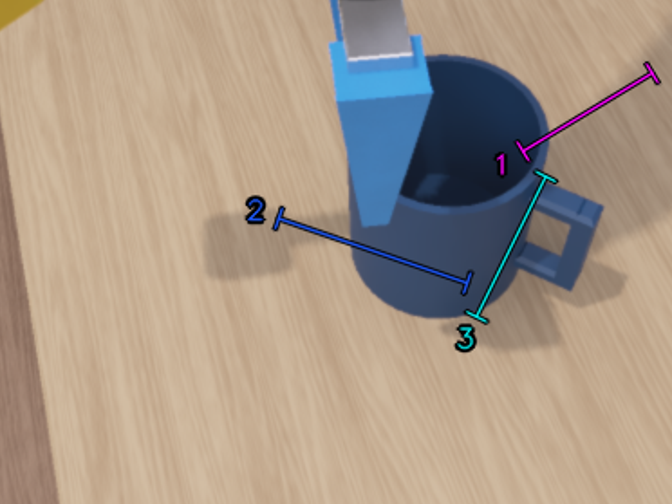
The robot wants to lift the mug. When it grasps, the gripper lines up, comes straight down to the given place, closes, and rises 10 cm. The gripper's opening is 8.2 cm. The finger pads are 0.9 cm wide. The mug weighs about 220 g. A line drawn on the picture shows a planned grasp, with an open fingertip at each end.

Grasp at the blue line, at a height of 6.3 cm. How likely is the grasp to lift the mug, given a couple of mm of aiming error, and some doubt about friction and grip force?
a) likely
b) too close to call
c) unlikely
c
